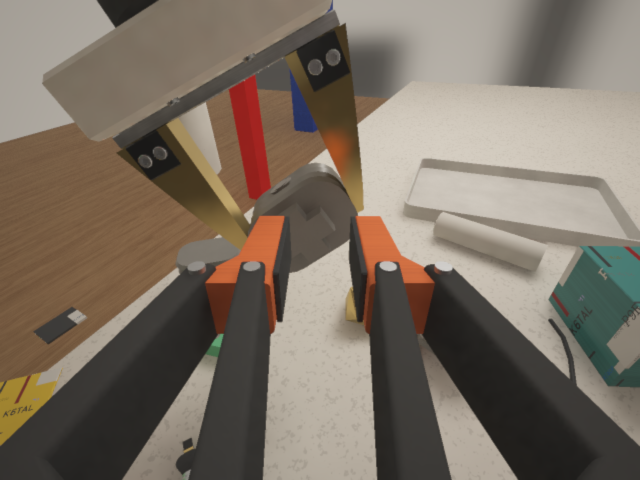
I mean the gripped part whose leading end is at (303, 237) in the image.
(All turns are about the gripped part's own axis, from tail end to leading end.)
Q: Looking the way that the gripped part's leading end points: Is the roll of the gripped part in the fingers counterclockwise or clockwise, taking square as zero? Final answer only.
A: Clockwise
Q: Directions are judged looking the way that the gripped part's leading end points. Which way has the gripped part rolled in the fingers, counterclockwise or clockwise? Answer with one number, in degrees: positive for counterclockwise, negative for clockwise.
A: -9
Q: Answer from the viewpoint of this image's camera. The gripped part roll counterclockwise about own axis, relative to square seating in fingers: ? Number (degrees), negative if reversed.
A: +9
